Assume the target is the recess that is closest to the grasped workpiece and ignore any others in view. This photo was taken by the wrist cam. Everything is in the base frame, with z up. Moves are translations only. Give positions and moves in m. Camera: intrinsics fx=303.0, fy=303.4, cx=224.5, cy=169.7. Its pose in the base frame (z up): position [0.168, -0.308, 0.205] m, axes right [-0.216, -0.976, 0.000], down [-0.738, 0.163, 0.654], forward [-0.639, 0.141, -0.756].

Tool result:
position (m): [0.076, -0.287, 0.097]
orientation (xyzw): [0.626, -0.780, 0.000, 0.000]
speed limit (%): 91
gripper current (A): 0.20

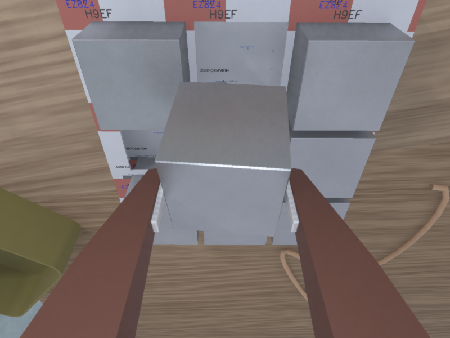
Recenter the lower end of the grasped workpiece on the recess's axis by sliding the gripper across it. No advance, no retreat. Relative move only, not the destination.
[0.015, -0.008, 0.000]
